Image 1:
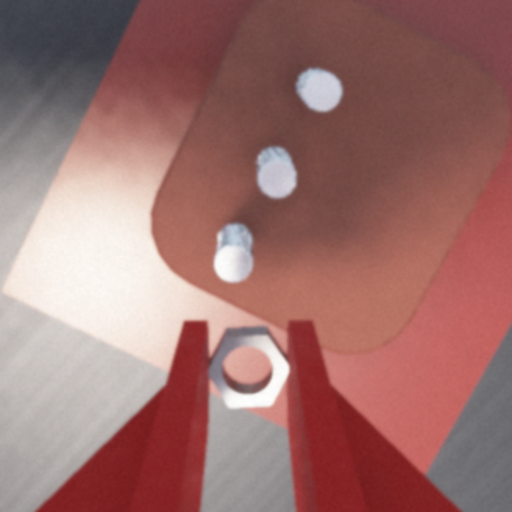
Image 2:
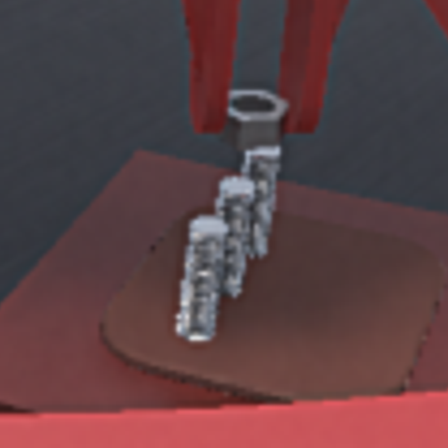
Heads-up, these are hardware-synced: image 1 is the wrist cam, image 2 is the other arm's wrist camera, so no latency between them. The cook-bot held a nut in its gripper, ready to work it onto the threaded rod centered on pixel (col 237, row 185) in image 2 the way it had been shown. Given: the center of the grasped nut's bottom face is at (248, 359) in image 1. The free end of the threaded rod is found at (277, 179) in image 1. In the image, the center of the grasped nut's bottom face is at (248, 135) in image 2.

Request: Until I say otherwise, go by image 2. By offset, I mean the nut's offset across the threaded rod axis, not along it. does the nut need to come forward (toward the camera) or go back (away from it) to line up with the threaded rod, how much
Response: back, 23 mm
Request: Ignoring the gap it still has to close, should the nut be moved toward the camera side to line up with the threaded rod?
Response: No
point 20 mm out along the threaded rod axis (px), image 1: (281, 198)
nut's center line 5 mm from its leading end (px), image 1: (248, 371)
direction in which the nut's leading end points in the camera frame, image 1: [0.00, -0.18, 0.98]
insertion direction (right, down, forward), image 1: [0.00, -0.18, 0.98]
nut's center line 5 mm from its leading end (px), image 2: (252, 105)
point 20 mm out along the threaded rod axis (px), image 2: (251, 76)
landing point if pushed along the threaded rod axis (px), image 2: (233, 254)
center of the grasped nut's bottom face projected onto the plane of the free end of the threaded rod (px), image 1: (248, 319)
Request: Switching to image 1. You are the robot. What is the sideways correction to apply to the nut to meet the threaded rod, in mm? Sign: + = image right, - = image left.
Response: +4 mm
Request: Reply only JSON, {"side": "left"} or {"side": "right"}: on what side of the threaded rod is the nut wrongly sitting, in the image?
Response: {"side": "left"}
